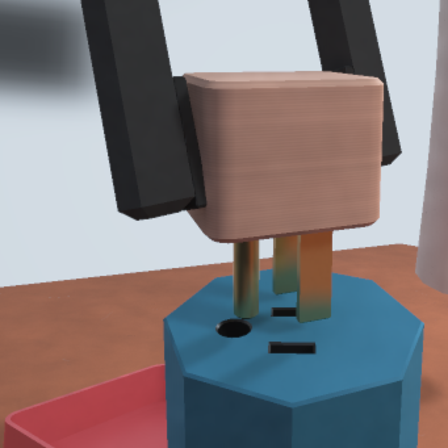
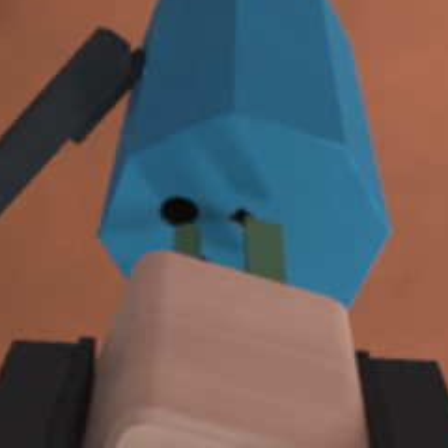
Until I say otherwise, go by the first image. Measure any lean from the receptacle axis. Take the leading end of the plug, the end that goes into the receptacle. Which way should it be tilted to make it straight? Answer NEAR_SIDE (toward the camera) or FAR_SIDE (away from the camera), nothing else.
FAR_SIDE

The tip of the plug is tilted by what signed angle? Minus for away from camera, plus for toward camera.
+2°

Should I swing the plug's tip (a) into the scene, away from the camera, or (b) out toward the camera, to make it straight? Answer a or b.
a

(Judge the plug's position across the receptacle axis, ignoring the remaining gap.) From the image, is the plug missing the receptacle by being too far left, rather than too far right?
No

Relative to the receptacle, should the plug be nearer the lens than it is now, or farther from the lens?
Nearer

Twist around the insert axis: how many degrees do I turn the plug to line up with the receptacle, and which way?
22°, clockwise

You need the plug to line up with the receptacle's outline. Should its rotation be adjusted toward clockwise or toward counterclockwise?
It should be adjusted toward clockwise.

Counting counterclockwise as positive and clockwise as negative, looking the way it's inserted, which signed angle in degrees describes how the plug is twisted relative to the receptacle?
22°
